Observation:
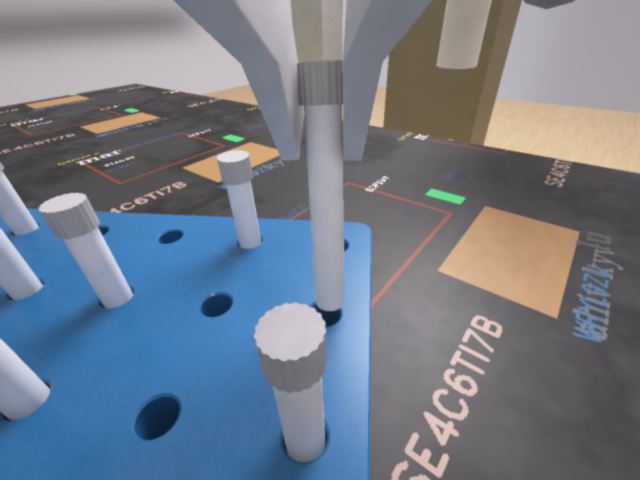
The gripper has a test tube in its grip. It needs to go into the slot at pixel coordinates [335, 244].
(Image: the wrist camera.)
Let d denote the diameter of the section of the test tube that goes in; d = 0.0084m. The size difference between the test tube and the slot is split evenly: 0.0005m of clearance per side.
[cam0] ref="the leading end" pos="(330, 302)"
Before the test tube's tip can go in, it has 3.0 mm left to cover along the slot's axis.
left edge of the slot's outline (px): (323, 245)
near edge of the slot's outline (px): (335, 252)
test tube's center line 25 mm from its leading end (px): (327, 222)
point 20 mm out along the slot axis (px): (335, 197)
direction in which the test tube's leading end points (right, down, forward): [0.04, 0.91, 0.42]
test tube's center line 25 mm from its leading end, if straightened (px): (328, 231)
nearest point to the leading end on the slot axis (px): (335, 238)
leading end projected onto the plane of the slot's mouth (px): (330, 310)

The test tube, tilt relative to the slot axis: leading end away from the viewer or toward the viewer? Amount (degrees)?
10.7° toward

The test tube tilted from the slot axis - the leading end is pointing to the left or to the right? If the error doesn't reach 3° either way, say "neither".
neither

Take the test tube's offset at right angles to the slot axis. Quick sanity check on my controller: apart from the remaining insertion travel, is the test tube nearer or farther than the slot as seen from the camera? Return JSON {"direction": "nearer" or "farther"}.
{"direction": "nearer"}
